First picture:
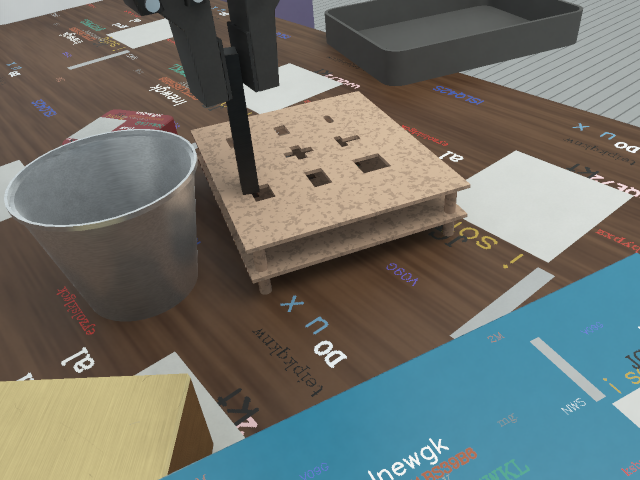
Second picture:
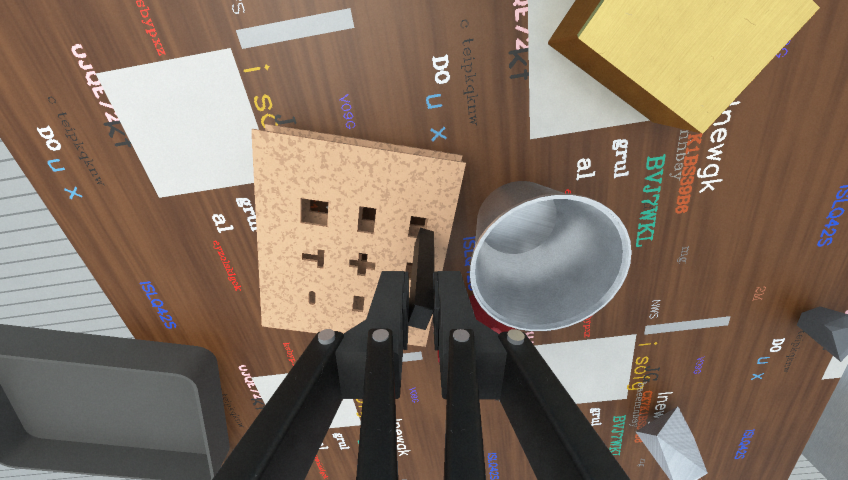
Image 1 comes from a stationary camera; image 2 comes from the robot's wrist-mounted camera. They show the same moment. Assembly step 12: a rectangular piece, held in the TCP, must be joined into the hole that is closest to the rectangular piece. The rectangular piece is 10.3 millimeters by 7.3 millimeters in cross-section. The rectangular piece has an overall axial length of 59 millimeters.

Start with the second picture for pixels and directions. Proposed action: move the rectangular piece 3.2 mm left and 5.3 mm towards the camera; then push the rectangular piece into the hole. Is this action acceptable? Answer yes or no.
No. Tilt the rectangular piece's back end 3° towards the camera, pivoting on its tip. Roll it 8° counterclockwise, as seen from its back end. Then make that move, and push it straight in.
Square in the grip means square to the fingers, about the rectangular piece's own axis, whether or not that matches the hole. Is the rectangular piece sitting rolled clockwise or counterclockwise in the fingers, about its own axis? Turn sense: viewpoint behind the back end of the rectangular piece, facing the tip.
Clockwise
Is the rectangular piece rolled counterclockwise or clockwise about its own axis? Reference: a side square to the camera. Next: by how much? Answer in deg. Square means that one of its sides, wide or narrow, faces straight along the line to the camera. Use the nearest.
15° clockwise
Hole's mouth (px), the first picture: x=262, y=192
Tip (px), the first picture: x=250, y=188
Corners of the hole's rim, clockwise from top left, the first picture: x=248, y=188, x=267, y=183, x=275, y=196, x=256, y=201
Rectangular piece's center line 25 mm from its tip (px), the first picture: x=241, y=135
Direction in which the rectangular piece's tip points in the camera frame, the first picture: [0.08, 0.83, 0.56]
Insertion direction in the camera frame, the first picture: [0.08, 0.79, 0.61]
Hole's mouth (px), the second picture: x=417, y=227
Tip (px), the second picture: x=424, y=237
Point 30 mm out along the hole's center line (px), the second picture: x=417, y=257
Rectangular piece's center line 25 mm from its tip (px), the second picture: x=422, y=265
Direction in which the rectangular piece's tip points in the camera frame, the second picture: [0.04, -0.48, 0.88]
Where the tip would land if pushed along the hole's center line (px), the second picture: x=424, y=237
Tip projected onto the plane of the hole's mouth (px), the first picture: x=250, y=189
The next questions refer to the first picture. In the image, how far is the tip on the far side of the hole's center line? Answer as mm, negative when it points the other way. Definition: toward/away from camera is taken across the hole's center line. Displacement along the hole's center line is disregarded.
+3.9
